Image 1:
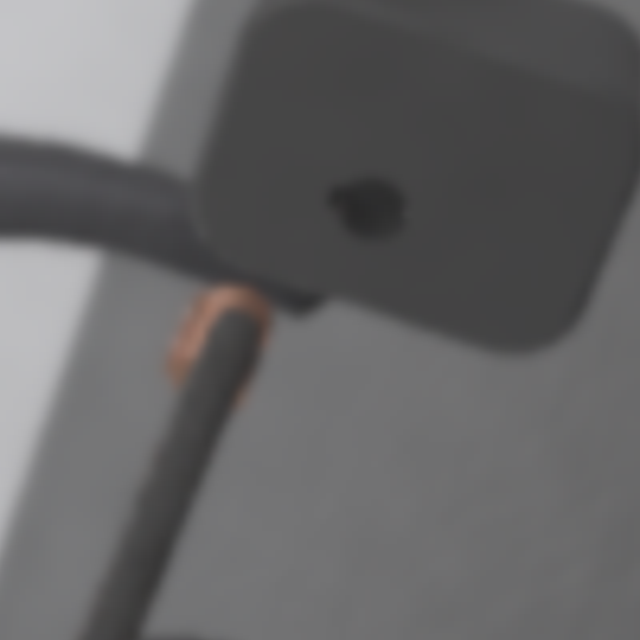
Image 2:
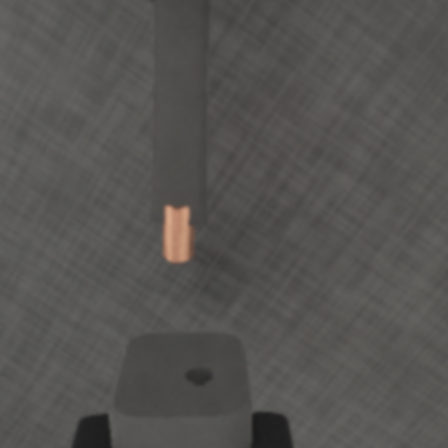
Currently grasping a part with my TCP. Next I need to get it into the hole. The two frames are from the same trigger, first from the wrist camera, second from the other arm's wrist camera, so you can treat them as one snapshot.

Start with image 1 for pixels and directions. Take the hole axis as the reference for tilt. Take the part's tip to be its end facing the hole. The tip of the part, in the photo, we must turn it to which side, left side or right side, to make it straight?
left
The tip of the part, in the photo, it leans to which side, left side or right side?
right
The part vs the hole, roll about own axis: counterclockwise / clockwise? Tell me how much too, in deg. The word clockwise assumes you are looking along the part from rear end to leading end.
8 degrees clockwise
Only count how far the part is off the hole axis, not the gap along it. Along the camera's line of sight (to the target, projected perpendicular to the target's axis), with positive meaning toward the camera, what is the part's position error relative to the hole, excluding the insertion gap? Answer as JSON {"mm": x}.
{"mm": 3.2}
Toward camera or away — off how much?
3.2 mm toward the camera.
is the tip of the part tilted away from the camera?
no
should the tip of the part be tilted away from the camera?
yes
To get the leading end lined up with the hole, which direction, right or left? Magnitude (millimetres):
7.3 mm right
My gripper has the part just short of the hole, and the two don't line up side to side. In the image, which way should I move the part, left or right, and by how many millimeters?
Right, 7.3 mm
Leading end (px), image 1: [239, 316]
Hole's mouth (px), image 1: [372, 209]
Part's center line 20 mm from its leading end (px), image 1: [170, 483]
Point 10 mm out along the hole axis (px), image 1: [358, 267]
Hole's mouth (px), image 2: [199, 375]
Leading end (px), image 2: [178, 255]
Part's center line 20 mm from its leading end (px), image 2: [180, 132]
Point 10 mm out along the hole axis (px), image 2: [198, 329]
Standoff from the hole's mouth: 27.4 mm
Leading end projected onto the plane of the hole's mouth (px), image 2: [184, 397]
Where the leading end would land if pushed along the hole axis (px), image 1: [293, 150]
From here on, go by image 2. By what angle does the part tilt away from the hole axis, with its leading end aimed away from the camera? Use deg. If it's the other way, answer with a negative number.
2
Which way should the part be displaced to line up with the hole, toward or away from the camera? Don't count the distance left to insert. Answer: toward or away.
away
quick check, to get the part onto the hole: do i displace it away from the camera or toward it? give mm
away from the camera, 7.3 mm
